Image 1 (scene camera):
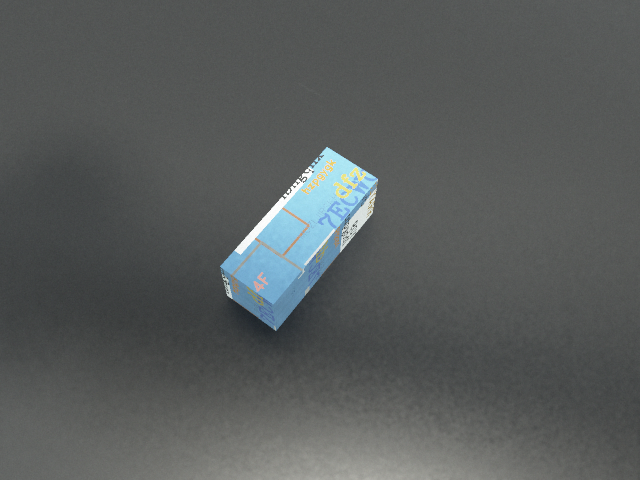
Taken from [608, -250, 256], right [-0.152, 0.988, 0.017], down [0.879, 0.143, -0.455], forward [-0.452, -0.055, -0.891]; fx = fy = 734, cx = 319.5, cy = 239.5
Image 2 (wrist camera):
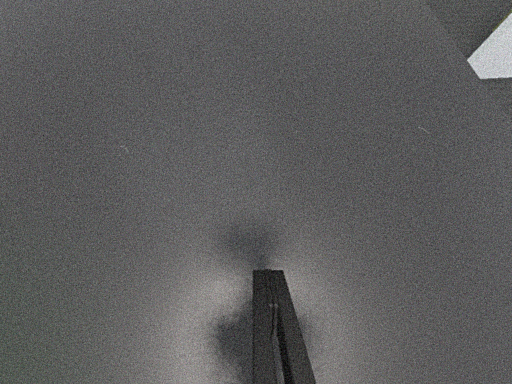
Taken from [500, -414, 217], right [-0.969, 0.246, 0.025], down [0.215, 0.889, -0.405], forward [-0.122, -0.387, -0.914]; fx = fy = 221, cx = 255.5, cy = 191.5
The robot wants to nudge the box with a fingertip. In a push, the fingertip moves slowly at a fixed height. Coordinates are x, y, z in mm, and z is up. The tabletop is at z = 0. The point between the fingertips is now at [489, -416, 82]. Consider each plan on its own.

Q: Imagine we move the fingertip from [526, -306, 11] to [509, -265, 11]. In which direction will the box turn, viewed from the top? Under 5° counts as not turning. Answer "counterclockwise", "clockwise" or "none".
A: counterclockwise

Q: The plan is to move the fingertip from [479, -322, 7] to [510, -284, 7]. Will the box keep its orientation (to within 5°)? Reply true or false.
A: false

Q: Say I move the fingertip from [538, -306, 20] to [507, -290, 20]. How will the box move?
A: It slides along with almost no turn.

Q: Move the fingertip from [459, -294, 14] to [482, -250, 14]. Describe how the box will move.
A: It slides, and turns clockwise by about 65° (seen from above).

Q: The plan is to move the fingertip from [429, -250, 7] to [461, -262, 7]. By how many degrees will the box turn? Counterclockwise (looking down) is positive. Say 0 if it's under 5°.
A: 0

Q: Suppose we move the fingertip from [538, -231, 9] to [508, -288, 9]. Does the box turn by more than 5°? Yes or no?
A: Yes

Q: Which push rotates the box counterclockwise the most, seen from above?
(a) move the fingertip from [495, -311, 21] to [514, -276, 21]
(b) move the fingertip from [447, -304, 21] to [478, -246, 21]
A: (a)

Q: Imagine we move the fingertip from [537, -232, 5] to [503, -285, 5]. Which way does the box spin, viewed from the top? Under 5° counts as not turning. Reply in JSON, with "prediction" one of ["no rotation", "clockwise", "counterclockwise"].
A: {"prediction": "clockwise"}
